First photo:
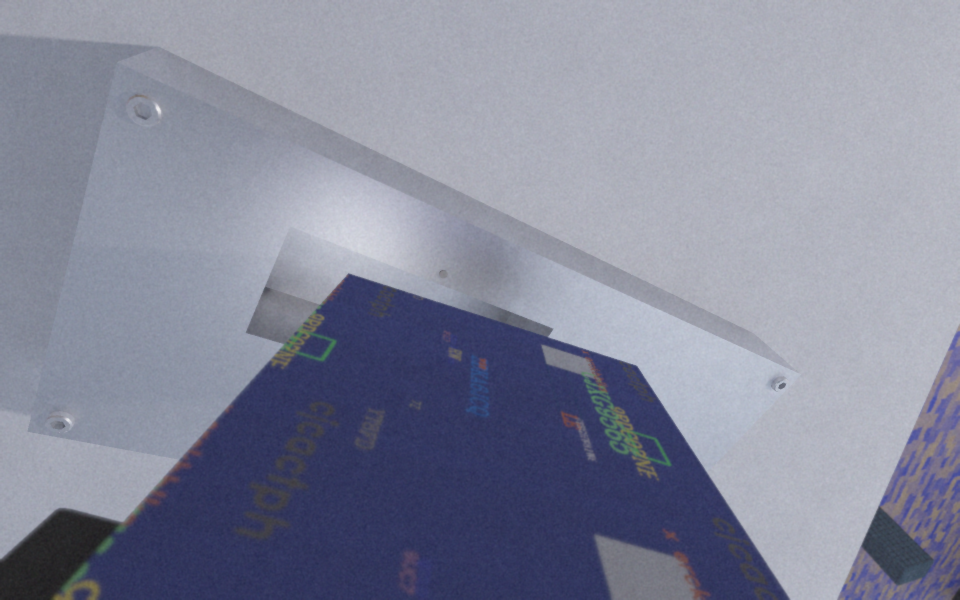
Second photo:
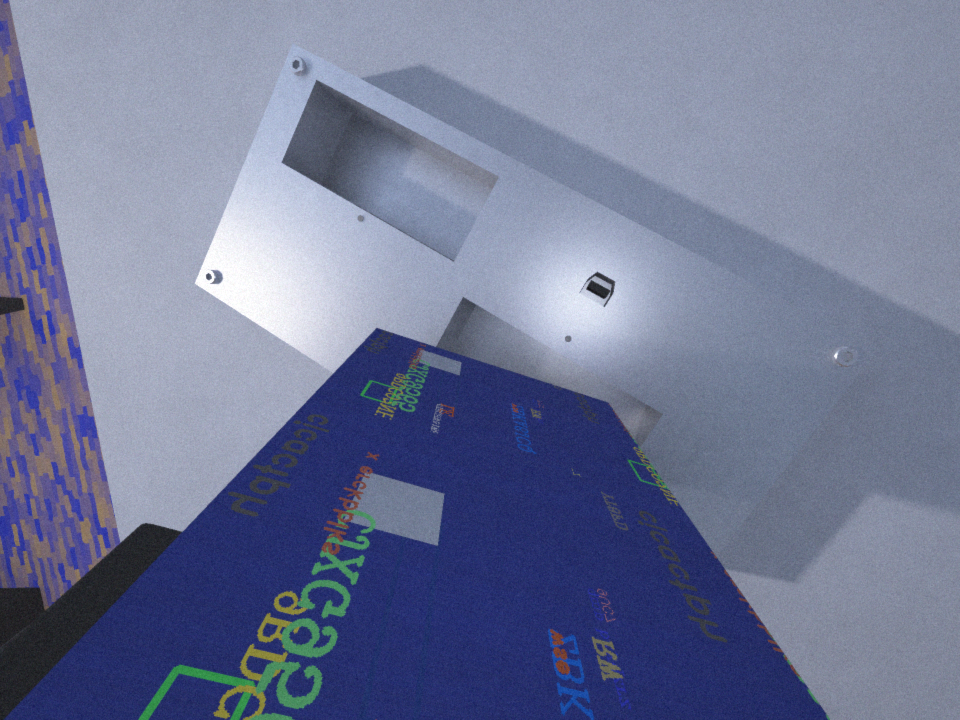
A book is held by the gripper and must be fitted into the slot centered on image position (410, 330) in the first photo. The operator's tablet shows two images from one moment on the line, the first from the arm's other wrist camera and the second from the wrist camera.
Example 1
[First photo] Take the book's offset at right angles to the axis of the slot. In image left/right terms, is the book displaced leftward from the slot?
No

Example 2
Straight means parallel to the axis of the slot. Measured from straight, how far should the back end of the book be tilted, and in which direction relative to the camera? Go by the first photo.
15°, away from the camera

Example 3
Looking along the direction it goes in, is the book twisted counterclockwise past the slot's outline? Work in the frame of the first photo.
Yes.

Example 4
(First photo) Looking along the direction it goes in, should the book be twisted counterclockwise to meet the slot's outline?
No.

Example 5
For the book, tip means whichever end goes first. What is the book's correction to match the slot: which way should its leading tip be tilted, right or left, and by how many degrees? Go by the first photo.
Left, 10 degrees

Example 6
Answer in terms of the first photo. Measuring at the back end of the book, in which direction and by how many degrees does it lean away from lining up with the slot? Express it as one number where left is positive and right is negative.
+10°

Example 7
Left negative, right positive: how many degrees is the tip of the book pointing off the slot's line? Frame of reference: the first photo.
10°
